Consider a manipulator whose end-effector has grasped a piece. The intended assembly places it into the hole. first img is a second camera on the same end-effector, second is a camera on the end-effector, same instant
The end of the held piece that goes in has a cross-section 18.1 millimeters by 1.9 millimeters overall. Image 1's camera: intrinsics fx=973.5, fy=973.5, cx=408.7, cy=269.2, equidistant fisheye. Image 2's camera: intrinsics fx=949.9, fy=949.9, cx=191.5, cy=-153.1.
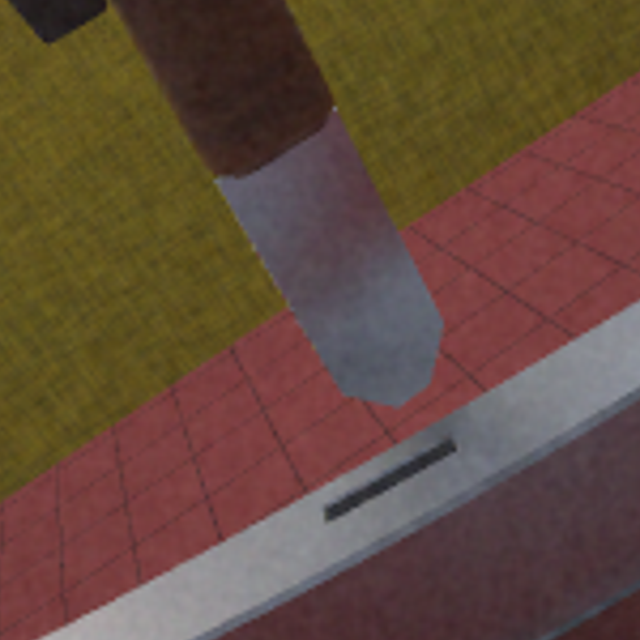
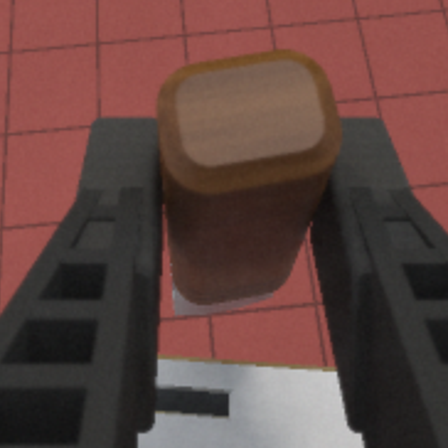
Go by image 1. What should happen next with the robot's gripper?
Swing the piece's rear end 2° left and 7° away from the camera, pivoting on its bottom. Roll it 14° clockwise, as seen from its rear end. Shift the piece 9.5 mm left and 14.9 mm toward the camera. Then guide it straight in.
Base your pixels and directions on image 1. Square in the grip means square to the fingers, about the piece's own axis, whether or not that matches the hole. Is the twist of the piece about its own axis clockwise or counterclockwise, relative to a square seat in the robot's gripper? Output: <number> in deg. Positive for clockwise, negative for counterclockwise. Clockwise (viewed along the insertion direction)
-10
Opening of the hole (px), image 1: [388, 478]
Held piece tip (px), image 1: [412, 394]
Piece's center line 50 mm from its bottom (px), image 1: [257, 111]
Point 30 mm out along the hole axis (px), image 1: [273, 308]
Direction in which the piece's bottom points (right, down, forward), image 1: [0.39, 0.77, 0.50]
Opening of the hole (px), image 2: [173, 400]
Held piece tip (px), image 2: [221, 308]
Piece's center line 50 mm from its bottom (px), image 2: [230, 247]
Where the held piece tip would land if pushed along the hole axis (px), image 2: [221, 309]
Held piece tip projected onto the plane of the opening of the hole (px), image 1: [413, 396]
